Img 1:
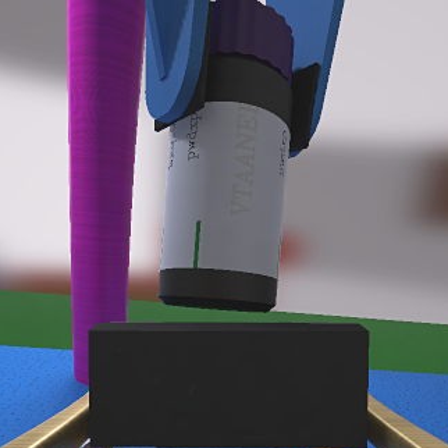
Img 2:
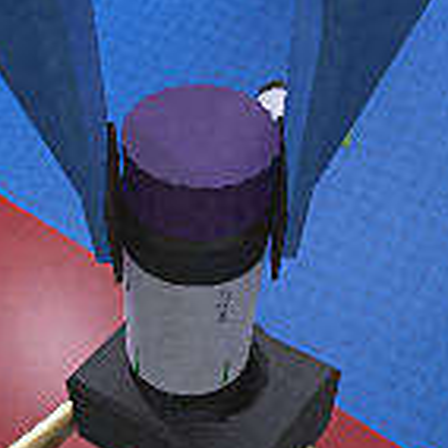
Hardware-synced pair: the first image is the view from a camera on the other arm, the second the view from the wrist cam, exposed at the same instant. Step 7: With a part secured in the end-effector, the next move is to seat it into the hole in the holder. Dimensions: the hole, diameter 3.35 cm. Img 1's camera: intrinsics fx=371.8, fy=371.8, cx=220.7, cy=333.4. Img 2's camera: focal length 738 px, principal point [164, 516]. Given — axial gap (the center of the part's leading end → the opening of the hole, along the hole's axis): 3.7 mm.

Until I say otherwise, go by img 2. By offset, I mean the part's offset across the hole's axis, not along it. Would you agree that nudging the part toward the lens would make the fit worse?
Yes
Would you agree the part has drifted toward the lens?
Yes
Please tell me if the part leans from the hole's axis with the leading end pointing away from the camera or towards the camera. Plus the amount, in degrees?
Away, 3°
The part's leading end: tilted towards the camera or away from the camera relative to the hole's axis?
Away
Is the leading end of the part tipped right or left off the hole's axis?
Left
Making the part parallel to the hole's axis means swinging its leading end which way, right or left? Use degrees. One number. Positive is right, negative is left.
+3
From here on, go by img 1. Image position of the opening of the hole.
[226, 322]
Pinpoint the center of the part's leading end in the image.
[216, 308]
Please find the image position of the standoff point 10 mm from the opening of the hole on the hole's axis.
[226, 286]
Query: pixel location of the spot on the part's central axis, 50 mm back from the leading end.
[230, 122]
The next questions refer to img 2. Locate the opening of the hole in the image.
[201, 370]
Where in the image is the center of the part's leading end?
[186, 366]
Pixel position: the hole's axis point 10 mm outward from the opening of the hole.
[201, 346]
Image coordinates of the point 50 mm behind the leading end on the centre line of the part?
[195, 218]
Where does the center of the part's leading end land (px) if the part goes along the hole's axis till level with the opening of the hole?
[186, 375]
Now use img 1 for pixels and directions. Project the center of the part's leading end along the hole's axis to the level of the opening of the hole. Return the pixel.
[216, 322]
